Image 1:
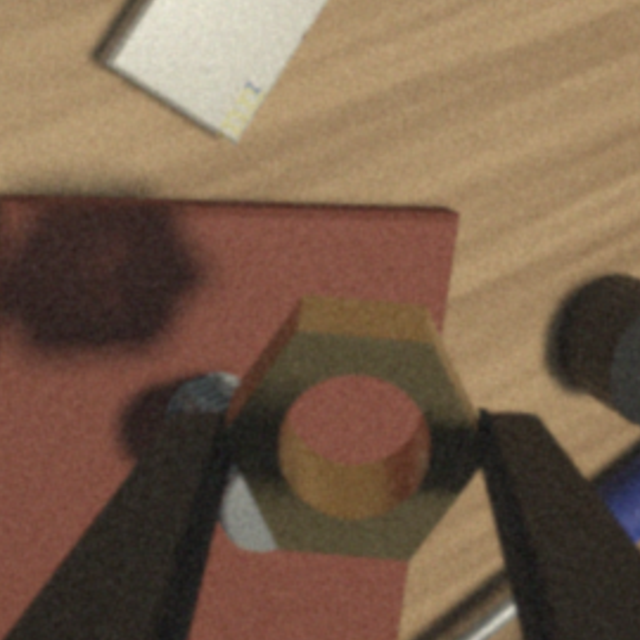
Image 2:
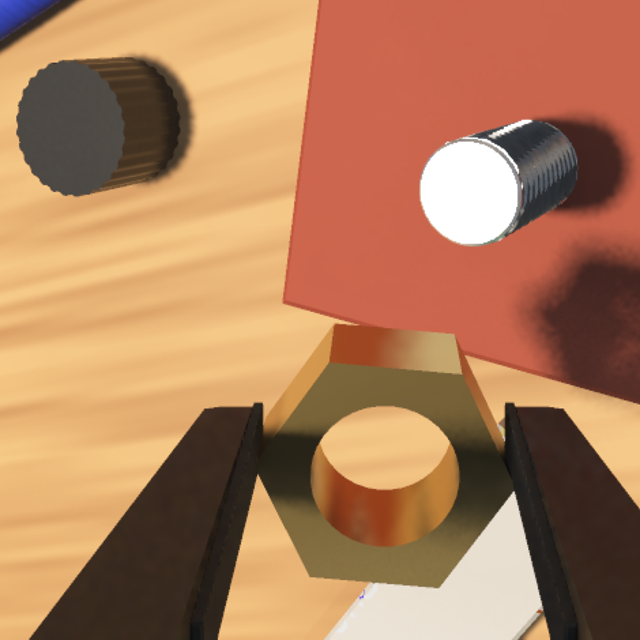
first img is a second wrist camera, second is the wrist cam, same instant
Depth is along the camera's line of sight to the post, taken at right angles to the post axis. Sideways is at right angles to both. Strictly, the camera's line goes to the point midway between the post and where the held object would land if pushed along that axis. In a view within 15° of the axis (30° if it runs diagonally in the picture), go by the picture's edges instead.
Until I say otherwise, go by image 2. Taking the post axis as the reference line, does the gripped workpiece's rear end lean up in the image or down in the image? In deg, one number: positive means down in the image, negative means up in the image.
3

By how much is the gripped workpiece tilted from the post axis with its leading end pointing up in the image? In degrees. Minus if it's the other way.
3

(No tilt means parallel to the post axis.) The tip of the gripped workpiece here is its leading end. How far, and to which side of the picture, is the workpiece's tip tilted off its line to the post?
24° to the left

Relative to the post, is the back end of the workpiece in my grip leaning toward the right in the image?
Yes

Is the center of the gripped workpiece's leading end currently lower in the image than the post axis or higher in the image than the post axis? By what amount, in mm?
19 mm lower

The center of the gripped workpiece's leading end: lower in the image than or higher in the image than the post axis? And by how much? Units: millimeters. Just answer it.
19 mm lower
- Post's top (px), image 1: [273, 503]
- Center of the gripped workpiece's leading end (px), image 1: [354, 399]
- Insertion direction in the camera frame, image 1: [-0.41, -0.18, 0.89]
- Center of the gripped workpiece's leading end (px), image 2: [384, 426]
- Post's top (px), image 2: [468, 193]
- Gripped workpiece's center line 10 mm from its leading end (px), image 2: [384, 476]
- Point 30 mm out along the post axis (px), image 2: [340, 246]
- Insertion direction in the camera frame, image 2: [0.41, -0.08, 0.91]
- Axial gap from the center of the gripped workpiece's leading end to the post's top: 18 mm
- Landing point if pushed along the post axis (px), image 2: [452, 371]
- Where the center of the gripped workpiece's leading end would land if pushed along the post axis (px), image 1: [285, 332]

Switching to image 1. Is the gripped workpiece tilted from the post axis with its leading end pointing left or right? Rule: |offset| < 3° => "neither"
Right

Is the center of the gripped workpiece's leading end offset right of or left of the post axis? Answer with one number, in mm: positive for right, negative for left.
13

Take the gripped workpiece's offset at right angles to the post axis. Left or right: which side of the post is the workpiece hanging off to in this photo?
right
